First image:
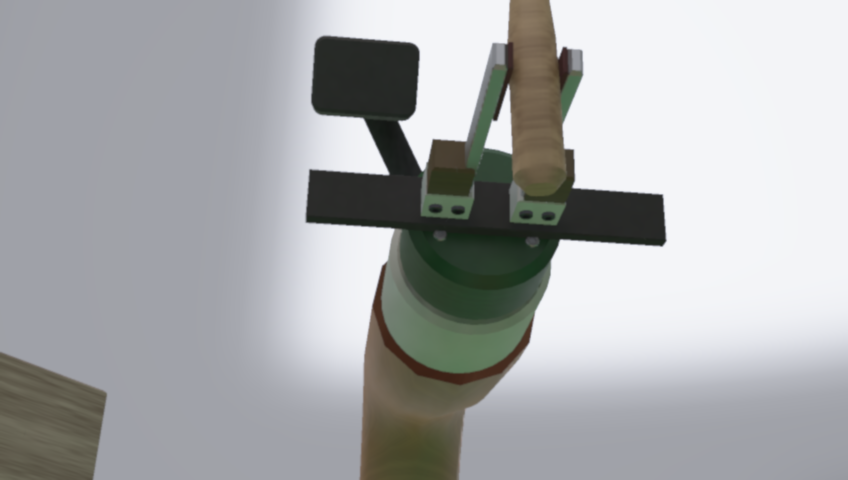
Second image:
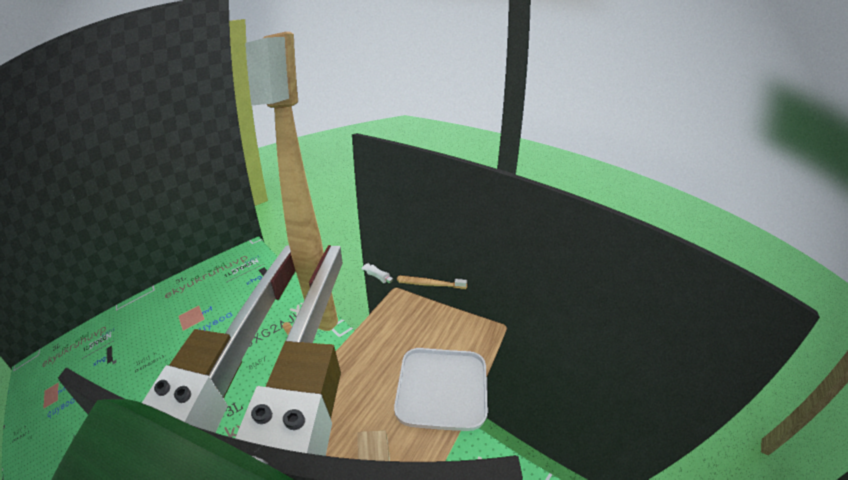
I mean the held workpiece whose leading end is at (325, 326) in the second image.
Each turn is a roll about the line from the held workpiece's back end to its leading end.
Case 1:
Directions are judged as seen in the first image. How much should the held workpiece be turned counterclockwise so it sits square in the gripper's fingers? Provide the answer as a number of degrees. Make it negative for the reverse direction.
-13
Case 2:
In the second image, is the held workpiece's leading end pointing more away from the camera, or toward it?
Away
